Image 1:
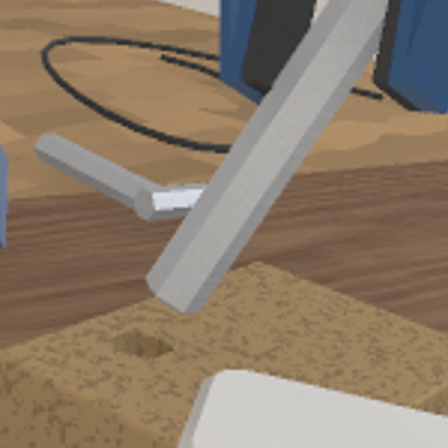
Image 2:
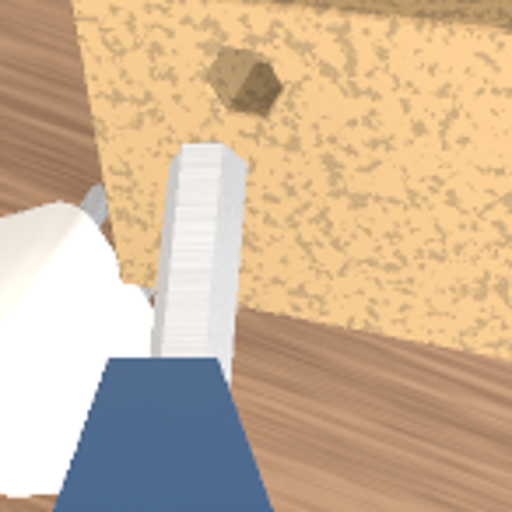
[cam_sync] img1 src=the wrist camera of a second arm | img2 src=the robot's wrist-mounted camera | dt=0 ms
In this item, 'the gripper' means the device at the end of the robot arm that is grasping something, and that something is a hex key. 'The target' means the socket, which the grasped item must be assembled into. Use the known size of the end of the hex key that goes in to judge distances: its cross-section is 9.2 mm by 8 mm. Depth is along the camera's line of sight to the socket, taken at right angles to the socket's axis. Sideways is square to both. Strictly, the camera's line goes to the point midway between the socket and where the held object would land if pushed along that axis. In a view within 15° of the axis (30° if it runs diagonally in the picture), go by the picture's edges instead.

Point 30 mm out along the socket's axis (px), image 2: [142, 246]
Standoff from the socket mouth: 9.1 mm
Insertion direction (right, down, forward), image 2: [0.38, -0.74, 0.56]
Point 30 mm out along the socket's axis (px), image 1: [173, 149]

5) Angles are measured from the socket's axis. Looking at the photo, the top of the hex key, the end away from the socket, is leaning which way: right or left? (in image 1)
right

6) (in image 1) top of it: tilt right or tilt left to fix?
left
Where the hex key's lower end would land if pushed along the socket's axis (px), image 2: [235, 115]
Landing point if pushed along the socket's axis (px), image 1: [159, 356]
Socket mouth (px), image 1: [140, 343]
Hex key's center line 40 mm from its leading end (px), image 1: [329, 61]
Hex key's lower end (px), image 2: [208, 161]
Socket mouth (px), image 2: [242, 83]

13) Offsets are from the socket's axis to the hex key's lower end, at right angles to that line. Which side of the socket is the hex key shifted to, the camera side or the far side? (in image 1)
The camera side, 3.4 mm.

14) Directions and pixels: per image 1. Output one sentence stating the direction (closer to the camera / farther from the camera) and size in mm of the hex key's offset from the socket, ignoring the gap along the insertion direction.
The hex key is 3.4 mm closer to the camera.

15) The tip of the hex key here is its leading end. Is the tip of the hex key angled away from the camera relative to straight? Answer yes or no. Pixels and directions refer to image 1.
no

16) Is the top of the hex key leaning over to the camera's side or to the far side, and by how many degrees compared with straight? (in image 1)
To the far side, 3 degrees.
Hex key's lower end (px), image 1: [169, 298]
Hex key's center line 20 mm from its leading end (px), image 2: [194, 313]
